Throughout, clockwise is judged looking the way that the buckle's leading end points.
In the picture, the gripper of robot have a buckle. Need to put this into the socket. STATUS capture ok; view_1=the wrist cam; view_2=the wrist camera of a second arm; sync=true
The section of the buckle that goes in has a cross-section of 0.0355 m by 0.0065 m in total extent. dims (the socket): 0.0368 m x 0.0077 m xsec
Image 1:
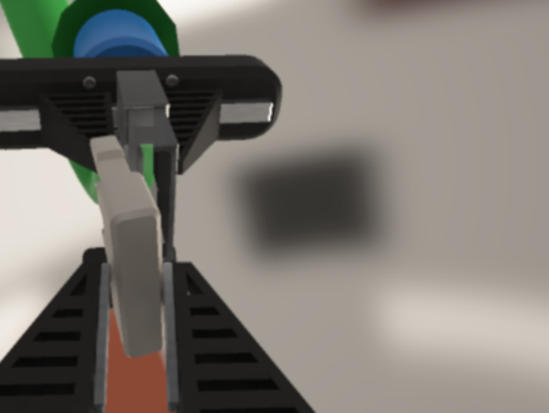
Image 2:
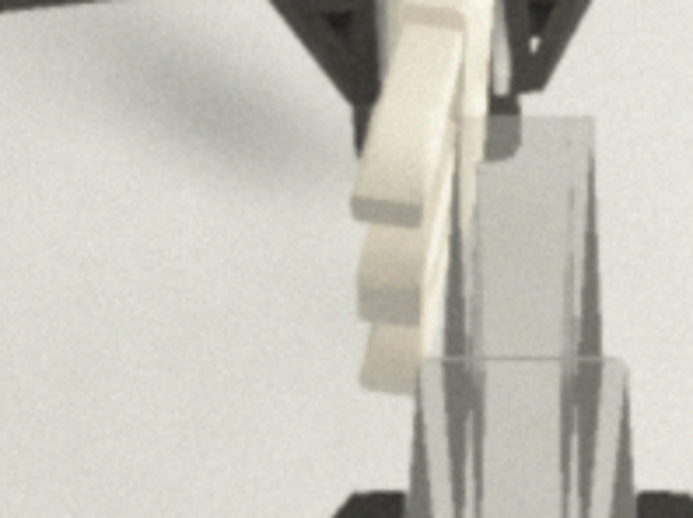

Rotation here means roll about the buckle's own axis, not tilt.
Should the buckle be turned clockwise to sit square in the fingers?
Yes

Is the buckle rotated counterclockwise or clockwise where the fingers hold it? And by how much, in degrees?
4 deg counterclockwise

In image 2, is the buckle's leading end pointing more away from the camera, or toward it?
Toward
